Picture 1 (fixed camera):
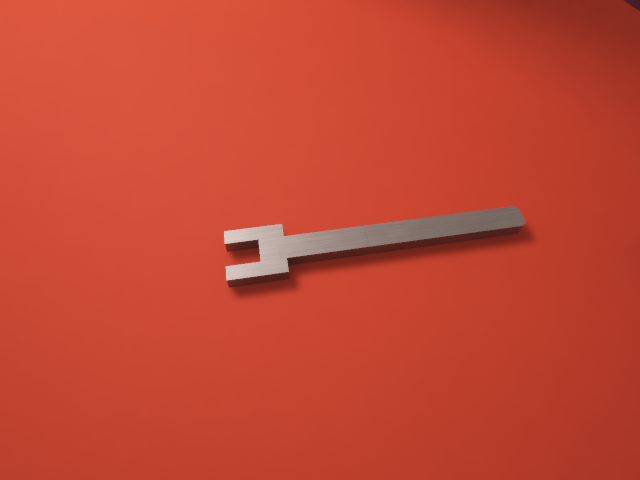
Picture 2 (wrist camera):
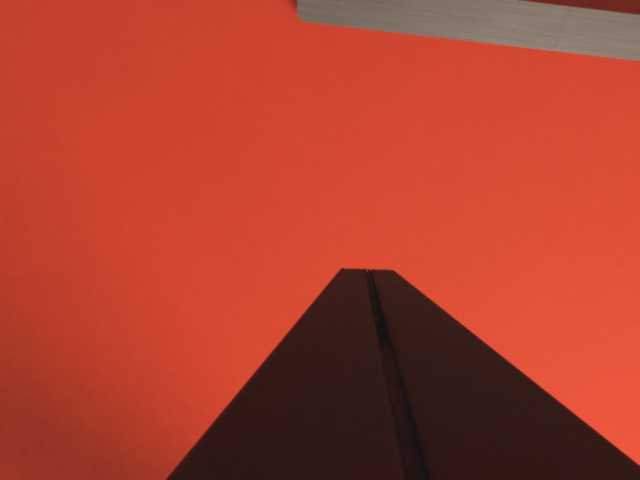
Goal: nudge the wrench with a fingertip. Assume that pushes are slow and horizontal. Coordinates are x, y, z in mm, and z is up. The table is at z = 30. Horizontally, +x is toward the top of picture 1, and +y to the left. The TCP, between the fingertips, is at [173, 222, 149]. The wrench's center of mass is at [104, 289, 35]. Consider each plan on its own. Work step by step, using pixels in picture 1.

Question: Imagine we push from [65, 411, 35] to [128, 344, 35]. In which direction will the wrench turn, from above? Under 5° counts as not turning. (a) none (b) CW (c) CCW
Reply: Center of mass: [364, 240]
Path: [156, 295] to [279, 208]
Looking along the push, its line passes 55 mm left of the center of mass.
Pushing on the left turns it clockwise.
Answer: b

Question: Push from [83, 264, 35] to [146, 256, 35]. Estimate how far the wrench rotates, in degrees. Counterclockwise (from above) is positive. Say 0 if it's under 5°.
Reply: Center of mass: [364, 240]
Path: [409, 270] to [409, 189]
Looking along the push, its line passes 28 mm right of the center of mass.
Pushing on the right turns it counterclockwise.
Answer: 27

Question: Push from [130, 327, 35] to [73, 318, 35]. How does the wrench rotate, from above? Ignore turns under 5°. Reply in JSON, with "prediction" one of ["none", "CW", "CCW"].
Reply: Center of mass: [364, 240]
Path: [304, 207] to [318, 285]
Looking along the push, its line passes 33 mm right of the center of mass.
Pushing on the right turns it counterclockwise.
Answer: {"prediction": "CCW"}

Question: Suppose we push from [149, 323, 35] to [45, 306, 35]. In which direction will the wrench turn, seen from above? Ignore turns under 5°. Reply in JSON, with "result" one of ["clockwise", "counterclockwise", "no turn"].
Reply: Center of mass: [364, 240]
Path: [311, 185] to [340, 331]
Looking along the push, its line passes 26 mm right of the center of mass.
Pushing on the right turns it counterclockwise.
Answer: {"result": "counterclockwise"}
